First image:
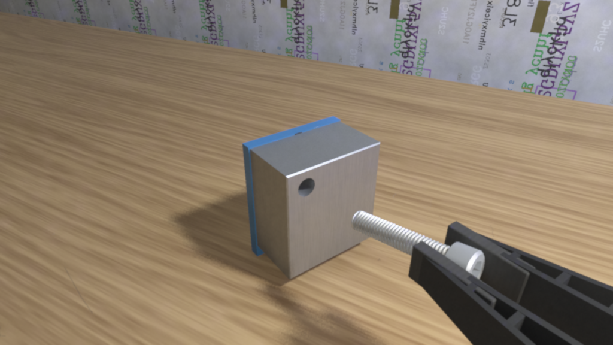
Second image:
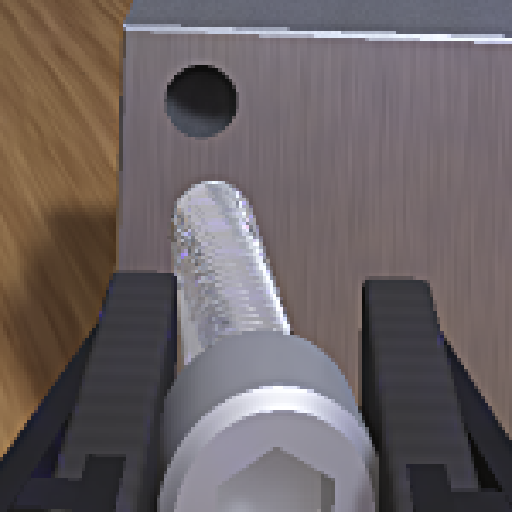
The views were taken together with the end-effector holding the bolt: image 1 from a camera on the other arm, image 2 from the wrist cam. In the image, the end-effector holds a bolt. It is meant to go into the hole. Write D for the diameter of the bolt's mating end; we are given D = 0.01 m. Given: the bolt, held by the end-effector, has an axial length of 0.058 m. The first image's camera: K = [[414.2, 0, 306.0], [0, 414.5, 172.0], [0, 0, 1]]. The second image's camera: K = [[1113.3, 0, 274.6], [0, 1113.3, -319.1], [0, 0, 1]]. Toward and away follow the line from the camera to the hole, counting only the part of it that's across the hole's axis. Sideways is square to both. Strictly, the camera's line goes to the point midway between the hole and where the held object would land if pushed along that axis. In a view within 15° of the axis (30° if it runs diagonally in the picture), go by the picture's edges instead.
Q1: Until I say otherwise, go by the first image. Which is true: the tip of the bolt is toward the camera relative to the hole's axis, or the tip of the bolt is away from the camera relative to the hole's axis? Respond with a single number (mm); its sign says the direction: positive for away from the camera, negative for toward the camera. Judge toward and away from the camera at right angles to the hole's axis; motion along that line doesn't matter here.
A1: 3
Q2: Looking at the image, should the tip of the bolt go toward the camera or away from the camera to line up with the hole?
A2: Toward
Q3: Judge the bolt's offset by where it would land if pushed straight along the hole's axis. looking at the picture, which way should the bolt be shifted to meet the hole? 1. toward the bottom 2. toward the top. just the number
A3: 1
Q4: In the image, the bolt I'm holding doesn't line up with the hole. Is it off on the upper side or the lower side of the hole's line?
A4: upper
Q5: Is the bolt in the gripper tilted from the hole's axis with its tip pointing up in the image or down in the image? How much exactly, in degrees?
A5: Down, 11 degrees
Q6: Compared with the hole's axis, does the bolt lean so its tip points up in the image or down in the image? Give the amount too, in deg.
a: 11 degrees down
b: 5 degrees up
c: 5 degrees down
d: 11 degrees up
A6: a
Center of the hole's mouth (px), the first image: (306, 187)
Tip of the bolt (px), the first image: (357, 220)
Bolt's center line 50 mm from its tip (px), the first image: (456, 262)
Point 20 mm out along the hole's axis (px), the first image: (330, 205)
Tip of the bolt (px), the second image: (210, 223)
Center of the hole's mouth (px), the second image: (201, 101)
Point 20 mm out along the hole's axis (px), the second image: (189, 157)
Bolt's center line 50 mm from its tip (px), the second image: (261, 455)
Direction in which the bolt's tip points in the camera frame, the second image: [-0.13, 0.14, 0.98]
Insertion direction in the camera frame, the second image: [0.01, 0.01, 1.00]
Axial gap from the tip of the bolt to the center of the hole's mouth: 36 mm
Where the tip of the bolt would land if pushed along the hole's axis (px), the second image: (226, 108)
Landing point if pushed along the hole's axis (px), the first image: (312, 186)
